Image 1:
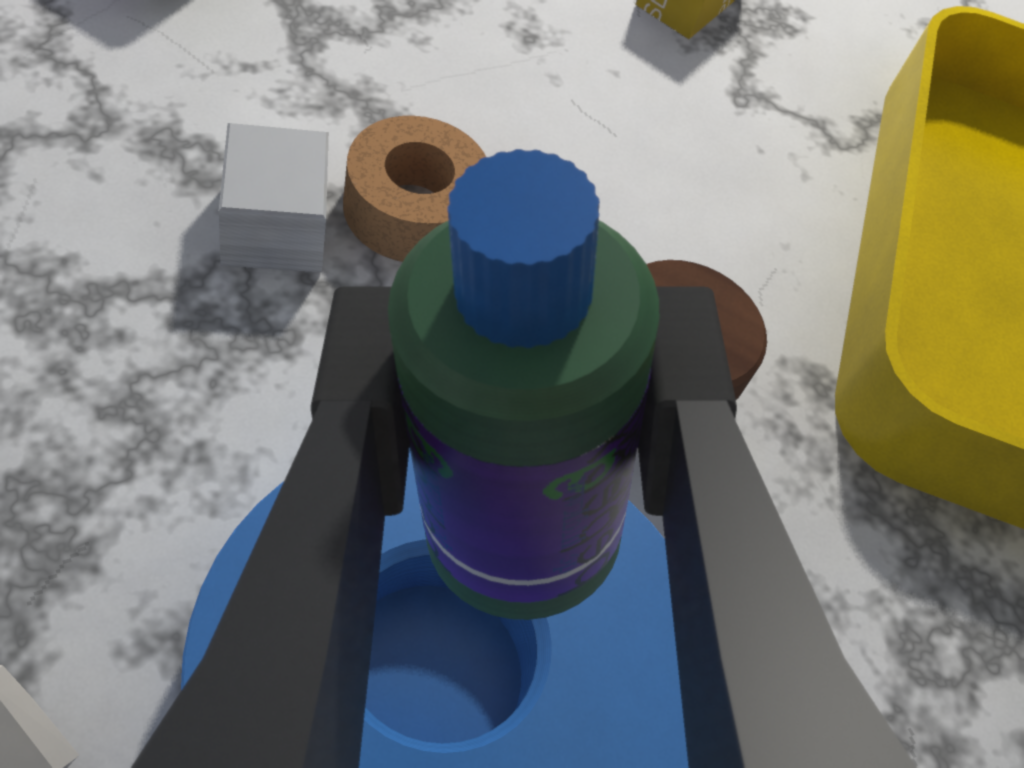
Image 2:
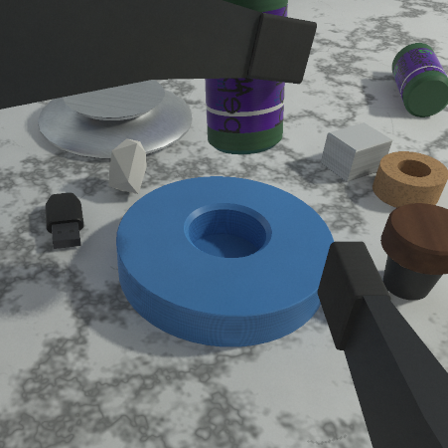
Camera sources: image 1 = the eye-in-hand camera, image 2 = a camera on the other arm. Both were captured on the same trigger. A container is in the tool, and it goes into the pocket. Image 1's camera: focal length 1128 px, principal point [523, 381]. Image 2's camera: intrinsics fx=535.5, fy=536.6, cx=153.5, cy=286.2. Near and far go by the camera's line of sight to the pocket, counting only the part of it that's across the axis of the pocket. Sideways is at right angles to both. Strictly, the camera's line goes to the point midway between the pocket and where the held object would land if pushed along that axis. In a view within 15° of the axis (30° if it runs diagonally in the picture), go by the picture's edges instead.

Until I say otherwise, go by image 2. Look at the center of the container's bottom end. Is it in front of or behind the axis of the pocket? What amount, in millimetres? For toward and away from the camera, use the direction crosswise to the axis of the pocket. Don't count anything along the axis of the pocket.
In front, 4.3 mm
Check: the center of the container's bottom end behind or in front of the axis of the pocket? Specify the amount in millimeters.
In front, 4.3 mm
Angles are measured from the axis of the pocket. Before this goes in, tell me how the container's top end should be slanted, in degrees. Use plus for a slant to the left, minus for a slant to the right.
-7°
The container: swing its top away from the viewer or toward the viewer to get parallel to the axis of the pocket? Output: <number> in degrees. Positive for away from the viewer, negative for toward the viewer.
-9
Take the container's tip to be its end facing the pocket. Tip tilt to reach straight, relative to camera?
9° away from the camera.
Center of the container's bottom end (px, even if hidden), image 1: [523, 532]
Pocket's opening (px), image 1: [443, 640]
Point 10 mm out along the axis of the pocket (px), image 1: [452, 617]
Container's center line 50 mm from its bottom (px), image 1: [523, 309]
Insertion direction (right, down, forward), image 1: [-0.20, 0.54, 0.82]
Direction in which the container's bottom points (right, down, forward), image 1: [0.00, 0.54, 0.84]
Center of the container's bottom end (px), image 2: [244, 143]
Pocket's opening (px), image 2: [227, 228]
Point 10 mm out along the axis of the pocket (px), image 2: [229, 208]
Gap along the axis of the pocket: 41.4 mm
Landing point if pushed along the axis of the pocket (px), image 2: [233, 236]
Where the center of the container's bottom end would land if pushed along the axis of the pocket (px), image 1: [473, 643]
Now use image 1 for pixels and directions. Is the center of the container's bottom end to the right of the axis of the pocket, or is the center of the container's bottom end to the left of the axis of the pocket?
Right
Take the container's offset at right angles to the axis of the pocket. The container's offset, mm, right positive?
4.7 mm
